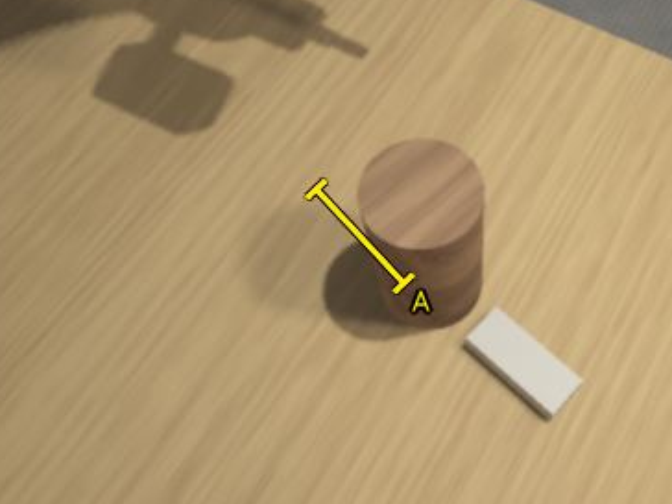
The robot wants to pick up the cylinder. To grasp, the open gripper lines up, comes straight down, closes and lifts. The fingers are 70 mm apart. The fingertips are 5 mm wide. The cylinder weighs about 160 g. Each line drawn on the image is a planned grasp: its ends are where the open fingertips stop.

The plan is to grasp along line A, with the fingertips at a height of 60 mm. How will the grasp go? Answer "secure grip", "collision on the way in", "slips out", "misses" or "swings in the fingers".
collision on the way in
